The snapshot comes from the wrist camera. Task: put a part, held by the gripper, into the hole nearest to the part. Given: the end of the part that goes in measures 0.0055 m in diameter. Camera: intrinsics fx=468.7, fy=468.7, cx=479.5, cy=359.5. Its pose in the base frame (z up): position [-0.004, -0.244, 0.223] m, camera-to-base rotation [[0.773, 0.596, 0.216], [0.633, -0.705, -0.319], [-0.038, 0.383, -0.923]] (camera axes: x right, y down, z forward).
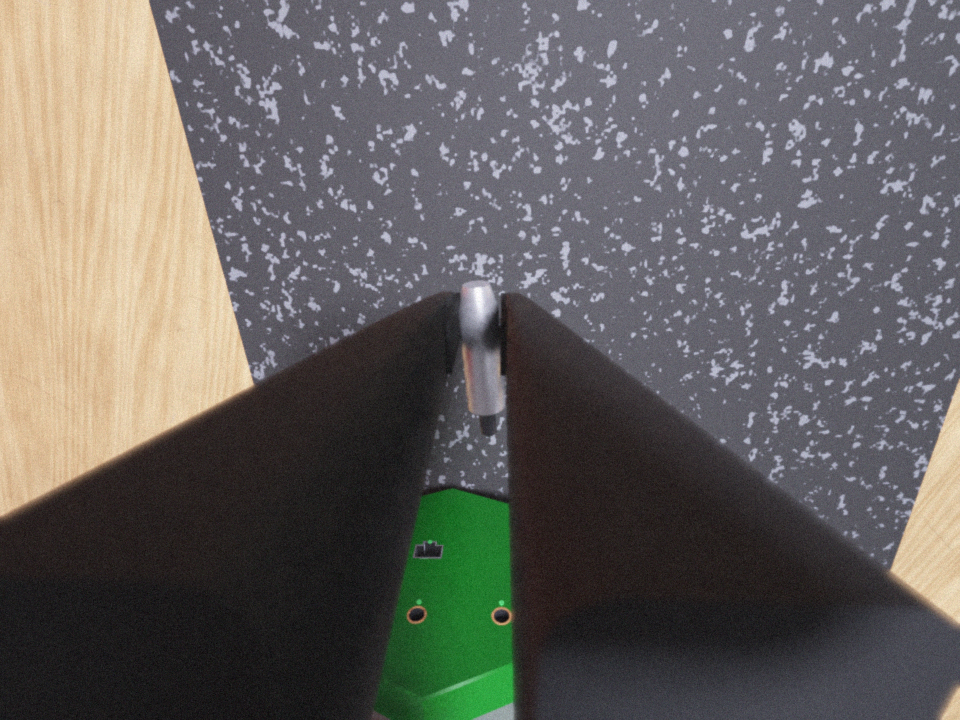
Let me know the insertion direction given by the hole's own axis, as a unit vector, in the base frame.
[0.65, -0.76, 0.00]
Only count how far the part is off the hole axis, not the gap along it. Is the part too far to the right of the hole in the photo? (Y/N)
N
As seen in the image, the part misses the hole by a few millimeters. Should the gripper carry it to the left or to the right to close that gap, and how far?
To the right, 3.5 mm
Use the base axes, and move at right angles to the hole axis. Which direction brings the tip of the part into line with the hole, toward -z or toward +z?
+z
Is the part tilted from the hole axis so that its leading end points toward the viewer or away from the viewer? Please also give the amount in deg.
away, 3°
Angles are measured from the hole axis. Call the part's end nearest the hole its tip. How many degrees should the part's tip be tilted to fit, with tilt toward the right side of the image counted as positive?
-3°
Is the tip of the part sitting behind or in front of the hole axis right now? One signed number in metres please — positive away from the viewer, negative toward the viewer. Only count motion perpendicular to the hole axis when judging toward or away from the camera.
0.0032
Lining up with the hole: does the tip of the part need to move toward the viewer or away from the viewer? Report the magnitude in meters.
toward, 0.0032 m
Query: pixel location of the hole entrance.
(501, 616)
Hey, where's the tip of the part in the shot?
(489, 433)
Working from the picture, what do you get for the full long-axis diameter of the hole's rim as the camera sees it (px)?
16 px
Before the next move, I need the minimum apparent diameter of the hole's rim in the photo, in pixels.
14 px
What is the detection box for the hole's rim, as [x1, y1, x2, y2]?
[493, 609, 509, 623]
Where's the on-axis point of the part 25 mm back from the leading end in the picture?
(483, 367)
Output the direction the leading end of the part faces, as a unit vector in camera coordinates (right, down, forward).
[0.08, 0.90, 0.42]
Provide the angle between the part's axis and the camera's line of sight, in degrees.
56°
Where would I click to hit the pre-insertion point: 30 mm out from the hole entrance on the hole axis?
(500, 558)
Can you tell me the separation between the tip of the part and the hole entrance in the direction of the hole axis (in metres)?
0.0821 m
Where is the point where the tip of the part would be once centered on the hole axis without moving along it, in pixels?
(499, 438)
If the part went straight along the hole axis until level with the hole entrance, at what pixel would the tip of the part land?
(492, 608)
